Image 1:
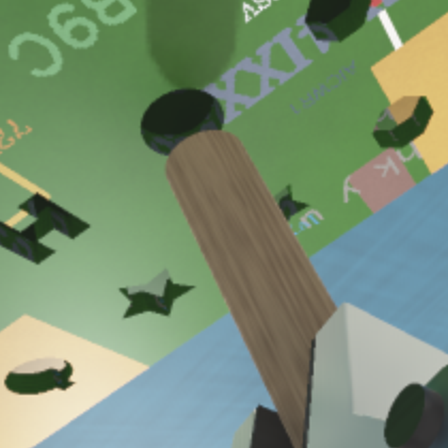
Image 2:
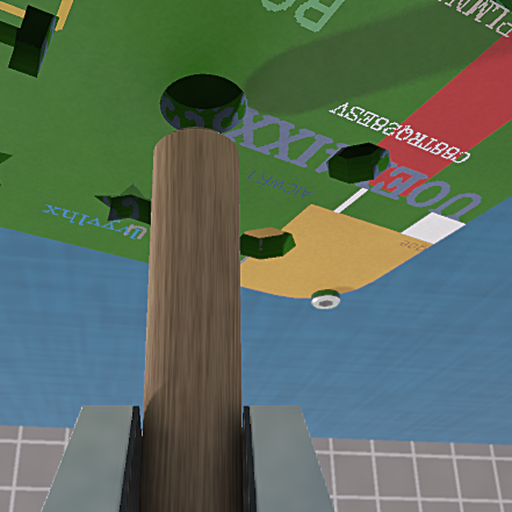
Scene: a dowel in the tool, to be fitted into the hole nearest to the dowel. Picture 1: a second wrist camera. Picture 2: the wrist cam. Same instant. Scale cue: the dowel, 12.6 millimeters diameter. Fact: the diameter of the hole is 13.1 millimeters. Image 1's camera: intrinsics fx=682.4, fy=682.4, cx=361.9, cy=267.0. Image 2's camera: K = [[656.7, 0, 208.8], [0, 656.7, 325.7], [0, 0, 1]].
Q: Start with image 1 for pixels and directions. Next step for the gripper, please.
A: Tilt the dowel's tail end 2 degrees to the left and 3 degrees nearer to the camera, pivoting on its tip. Move the dowel 0.6 mm to the left and 2.1 mm nearer to the camera. Then guide it straight in.
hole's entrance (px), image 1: [183, 123]
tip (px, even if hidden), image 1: [202, 156]
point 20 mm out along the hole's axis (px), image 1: [223, 212]
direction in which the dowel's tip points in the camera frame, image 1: [-0.46, -0.74, 0.49]
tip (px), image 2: [196, 147]
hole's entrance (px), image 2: [203, 106]
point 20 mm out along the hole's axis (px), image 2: [202, 220]
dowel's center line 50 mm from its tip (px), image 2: [191, 492]
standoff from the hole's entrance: 6.0 mm
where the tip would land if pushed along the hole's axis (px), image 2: [196, 115]
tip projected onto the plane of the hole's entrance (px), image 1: [191, 132]
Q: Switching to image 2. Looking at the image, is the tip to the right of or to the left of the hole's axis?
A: left
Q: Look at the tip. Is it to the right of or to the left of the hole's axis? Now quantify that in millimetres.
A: left, 1.0 mm
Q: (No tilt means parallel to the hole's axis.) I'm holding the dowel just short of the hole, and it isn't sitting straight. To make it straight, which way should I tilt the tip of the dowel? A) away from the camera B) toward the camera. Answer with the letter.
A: A
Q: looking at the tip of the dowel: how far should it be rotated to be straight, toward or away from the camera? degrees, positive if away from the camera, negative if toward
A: +3°
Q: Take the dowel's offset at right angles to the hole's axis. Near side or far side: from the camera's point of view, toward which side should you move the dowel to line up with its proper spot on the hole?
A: Near side
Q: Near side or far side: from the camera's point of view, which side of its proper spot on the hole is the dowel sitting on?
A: Far side
